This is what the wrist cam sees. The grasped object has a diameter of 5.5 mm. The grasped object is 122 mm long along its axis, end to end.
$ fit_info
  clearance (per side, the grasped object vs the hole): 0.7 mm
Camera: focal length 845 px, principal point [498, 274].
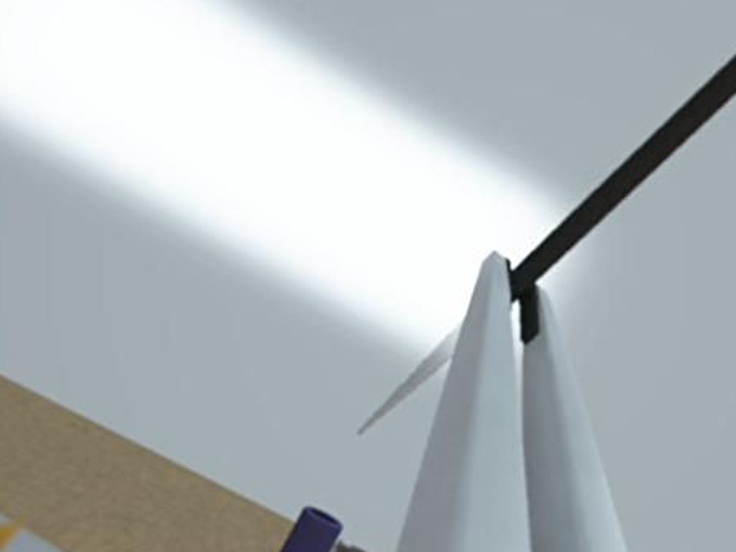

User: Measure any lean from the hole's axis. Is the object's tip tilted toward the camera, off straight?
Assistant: No.
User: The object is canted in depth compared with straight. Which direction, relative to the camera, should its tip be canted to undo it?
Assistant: Toward the camera
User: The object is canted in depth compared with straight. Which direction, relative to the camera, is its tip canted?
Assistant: Away from the camera
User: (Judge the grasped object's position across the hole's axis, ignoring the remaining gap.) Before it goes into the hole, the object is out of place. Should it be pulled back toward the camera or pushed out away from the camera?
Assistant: Pulled back
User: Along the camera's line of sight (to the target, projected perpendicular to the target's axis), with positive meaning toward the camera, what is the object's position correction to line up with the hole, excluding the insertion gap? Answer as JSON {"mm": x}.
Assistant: {"mm": 3.3}
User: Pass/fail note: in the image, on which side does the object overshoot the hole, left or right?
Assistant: Left
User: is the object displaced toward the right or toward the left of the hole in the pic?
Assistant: toward the left
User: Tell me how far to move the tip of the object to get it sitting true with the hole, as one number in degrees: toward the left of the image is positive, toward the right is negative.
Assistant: -15°
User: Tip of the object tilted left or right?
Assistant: Left
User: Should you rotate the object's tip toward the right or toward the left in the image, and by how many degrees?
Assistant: Toward the right, 15°
